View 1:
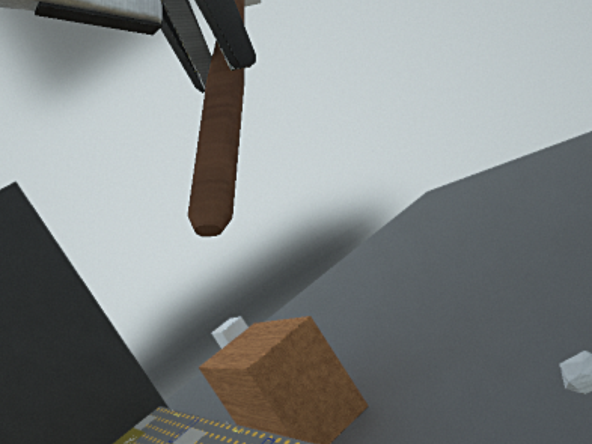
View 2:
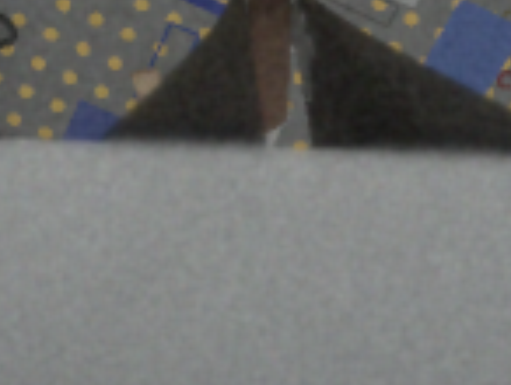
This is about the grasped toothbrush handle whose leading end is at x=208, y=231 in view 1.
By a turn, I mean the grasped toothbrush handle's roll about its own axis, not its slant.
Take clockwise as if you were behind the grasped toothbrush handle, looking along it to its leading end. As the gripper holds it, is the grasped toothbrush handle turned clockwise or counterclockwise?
counterclockwise

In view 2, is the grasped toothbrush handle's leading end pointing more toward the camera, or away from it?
away
